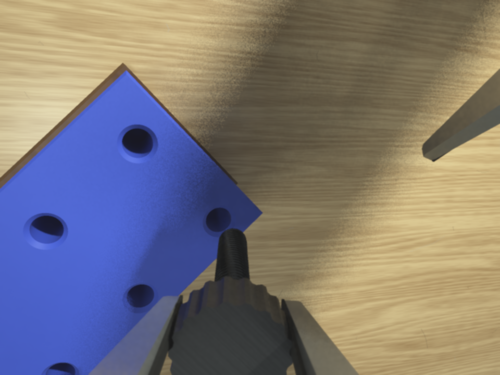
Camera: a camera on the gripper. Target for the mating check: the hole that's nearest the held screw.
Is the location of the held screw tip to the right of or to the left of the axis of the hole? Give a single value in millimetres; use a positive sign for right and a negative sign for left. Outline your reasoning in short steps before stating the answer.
Tip at x=232, y=241, hole at x=219, y=221
Gap along the axis ≈ 22.4 mm
Pushed straight in, it lands at x=219, y=221
Its miss has a component of 0.0 px right
Scale that way ≈ 2.05 px/mm
Offset = 0.0 / 2.05 = 0.0 mm
=> 0.0
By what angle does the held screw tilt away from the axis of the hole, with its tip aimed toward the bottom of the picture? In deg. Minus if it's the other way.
3
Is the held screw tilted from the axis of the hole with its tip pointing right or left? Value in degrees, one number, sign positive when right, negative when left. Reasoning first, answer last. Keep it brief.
Tip at x=232, y=241
50 mm back along its center line: x=231, y=309
If it were straight, that would be at x=280, y=312
The difference has a component of 47.6 px left
At about 3.35 px/mm, that's 47.6 / 3.35 = 14.2 mm
Its rear end leans asin(14.2 / 50) = 16° that way, so its tip points right
=> 16
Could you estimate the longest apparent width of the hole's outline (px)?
27 px
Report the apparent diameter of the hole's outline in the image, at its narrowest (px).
23 px
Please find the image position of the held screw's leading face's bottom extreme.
x=232, y=253
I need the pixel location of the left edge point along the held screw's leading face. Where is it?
x=219, y=241
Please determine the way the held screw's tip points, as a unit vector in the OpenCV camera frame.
[-0.04, -0.24, 0.97]
